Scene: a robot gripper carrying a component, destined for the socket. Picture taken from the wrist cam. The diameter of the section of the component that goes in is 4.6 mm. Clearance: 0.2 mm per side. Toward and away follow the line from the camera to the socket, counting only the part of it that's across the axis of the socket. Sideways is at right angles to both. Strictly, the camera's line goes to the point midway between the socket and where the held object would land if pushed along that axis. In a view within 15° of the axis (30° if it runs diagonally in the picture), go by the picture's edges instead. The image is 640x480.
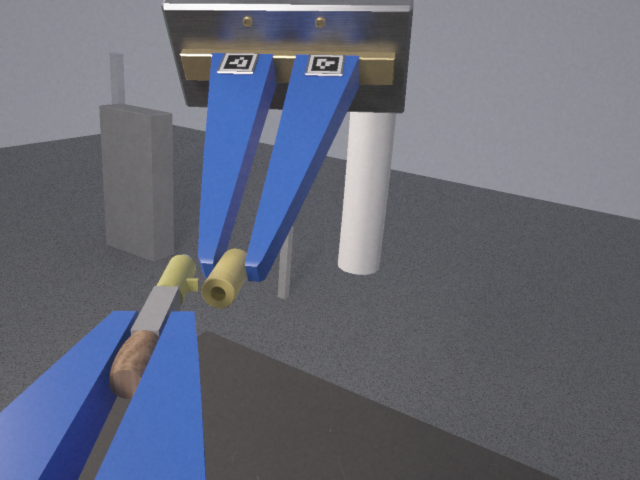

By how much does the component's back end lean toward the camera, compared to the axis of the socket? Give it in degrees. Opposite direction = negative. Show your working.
If it were straight, the component would be seen about 31° from end-on
It's seen about 26° from end-on
Its back end leans 31 - 26 = 5° toward the camera, so its tip points away from the camera
Final answer: 5
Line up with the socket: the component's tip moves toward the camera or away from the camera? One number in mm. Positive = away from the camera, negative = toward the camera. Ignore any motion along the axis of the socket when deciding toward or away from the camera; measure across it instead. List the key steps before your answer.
Tip at (185, 261), socket at (218, 293)
Gap along the axis ≈ 0.7 mm
Pushed straight in, it lands at (186, 260)
Its miss has a component of 9.7 px toward the camera
Scale that way ≈ 2.76 px/mm
Offset = 9.7 / 2.76 = 3.5 mm
Final answer: 3.5
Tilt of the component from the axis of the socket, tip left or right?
Left
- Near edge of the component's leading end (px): (189, 255)
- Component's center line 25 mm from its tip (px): (167, 298)
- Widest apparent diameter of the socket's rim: 16 px
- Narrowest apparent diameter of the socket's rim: 14 px
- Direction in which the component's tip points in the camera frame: [-0.01, -0.36, 0.93]
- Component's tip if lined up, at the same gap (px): (217, 294)
